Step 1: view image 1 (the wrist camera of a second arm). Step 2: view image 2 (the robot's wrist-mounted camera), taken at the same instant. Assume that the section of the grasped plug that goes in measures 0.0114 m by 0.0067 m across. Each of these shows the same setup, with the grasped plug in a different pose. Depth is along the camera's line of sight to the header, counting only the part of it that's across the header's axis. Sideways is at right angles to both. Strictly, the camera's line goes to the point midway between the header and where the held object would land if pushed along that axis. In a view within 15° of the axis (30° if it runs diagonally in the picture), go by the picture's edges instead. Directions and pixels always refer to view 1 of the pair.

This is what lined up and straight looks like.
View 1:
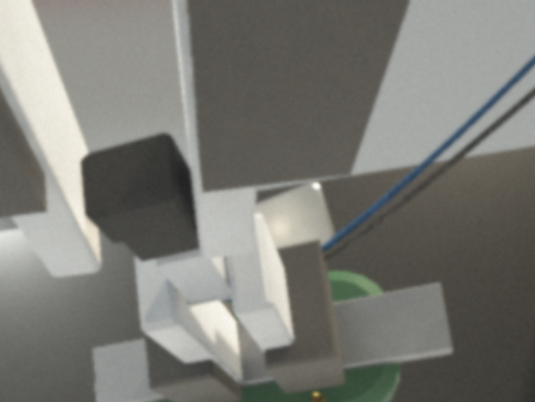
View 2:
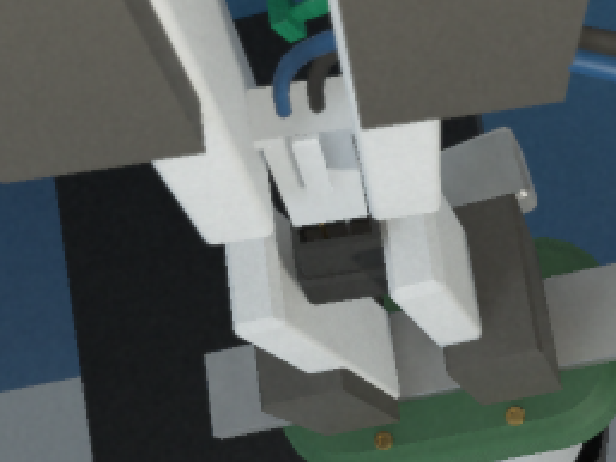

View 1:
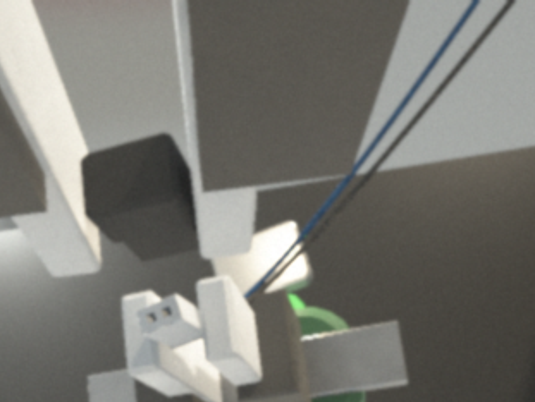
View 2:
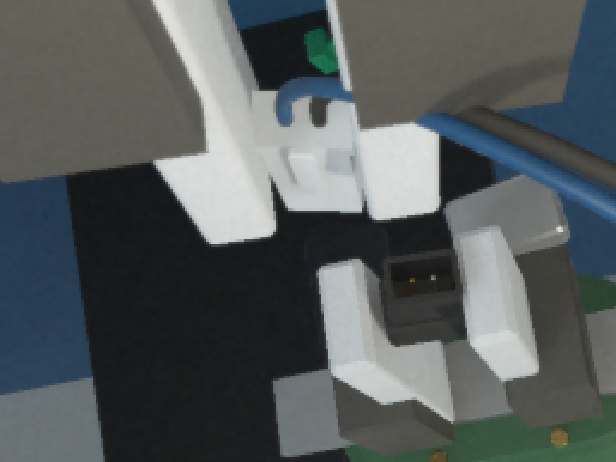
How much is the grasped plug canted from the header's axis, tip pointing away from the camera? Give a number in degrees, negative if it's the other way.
-6
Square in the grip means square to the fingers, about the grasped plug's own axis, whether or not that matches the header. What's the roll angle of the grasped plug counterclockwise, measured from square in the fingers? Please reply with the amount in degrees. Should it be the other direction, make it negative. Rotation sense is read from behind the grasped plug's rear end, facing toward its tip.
-10
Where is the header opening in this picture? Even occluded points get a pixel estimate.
[170, 233]
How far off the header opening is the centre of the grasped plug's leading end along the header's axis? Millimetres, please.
29.9 mm

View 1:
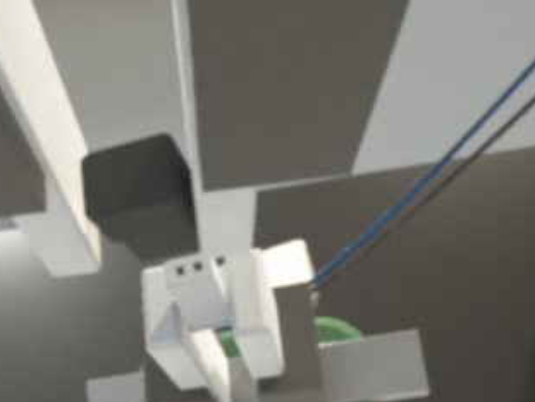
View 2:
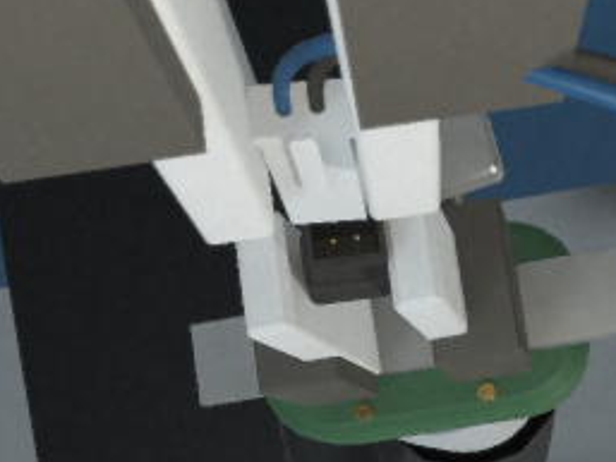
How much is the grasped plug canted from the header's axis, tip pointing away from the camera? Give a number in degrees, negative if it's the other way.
3
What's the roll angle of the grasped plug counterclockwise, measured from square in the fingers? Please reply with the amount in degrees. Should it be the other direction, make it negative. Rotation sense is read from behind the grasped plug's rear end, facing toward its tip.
-4
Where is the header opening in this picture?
[170, 233]
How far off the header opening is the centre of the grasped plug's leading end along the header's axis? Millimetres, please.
18.8 mm

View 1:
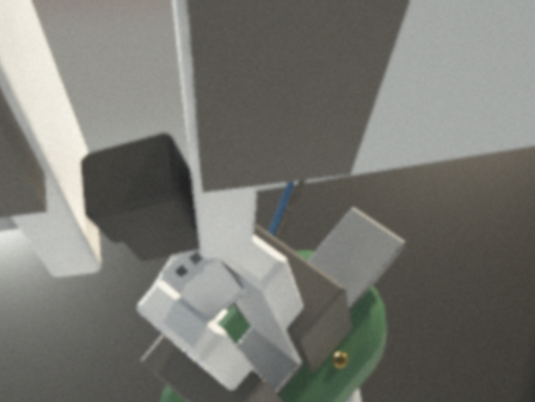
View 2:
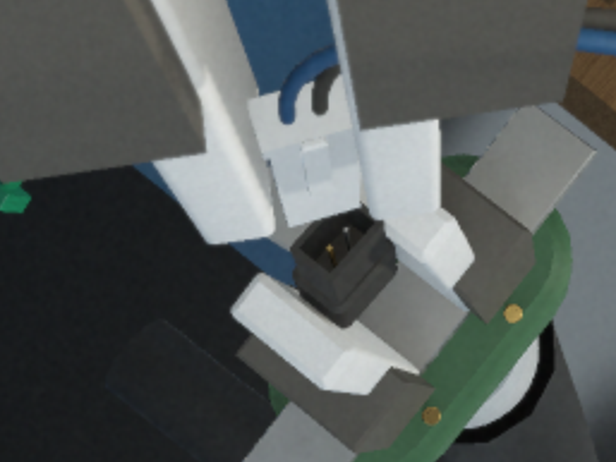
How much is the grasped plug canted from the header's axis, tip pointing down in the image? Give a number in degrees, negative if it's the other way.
3
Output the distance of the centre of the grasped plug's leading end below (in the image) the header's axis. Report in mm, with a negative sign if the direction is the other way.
2.2
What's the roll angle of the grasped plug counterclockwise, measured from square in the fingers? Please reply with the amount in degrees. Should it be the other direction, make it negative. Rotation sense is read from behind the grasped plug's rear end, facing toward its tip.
10
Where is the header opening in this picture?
[170, 233]
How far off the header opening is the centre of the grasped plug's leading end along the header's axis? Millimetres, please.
11.7 mm

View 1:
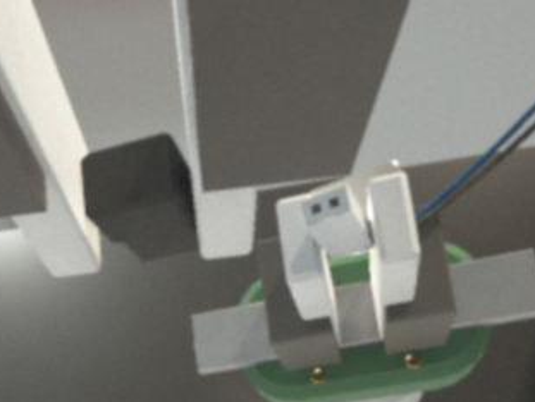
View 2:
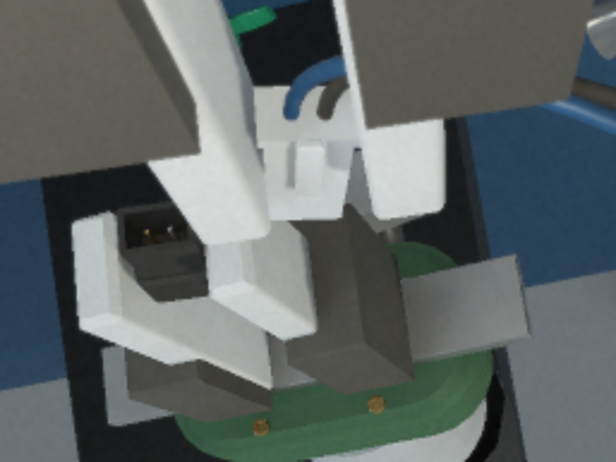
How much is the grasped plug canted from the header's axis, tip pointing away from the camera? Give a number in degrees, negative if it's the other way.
-1
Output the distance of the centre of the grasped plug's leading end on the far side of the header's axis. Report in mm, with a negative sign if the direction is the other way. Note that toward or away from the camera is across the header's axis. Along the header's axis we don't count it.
3.4
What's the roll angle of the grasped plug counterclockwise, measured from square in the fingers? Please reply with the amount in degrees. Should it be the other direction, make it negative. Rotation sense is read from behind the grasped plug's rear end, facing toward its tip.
-3
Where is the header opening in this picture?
[170, 233]
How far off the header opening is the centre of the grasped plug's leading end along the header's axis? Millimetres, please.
26.3 mm

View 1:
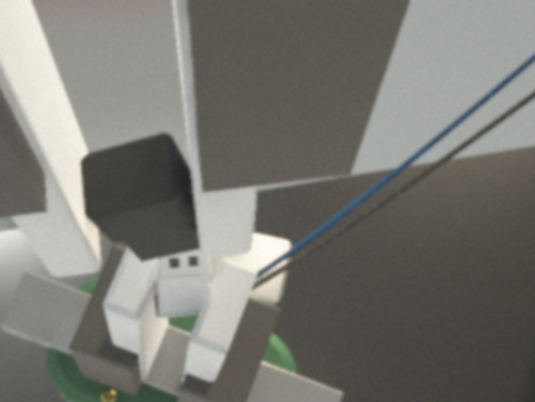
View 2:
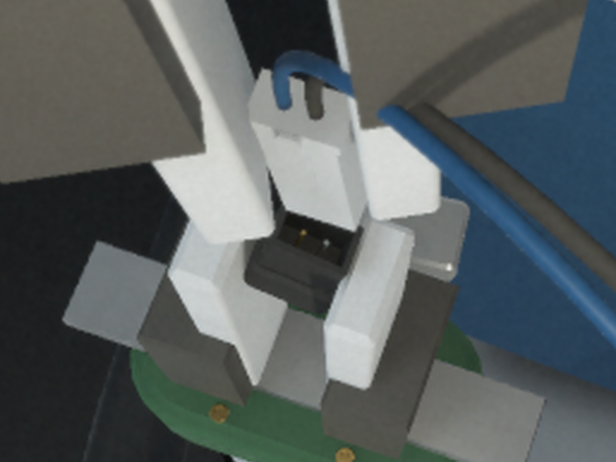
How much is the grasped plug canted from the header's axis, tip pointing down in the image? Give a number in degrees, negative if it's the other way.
0
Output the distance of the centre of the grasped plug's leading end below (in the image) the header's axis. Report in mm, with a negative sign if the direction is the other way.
1.5
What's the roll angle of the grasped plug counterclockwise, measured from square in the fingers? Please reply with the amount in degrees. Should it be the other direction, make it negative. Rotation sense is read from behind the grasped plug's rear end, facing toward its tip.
-27
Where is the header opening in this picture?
[170, 233]
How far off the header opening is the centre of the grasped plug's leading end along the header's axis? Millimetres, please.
11.6 mm
